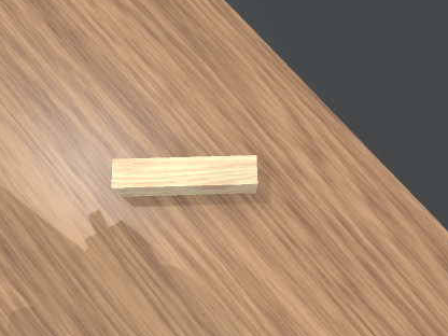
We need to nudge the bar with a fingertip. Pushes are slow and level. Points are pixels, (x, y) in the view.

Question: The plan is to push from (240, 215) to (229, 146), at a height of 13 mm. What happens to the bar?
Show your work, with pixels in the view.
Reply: In the view, it goes mostly up.
The center of mass is at (186, 176).
The push's line passes right of the center of mass.
Pushing up, right of the center of mass, turns it counterclockwise.
Answer: It slides, and turns counterclockwise by about 45° (seen from above).
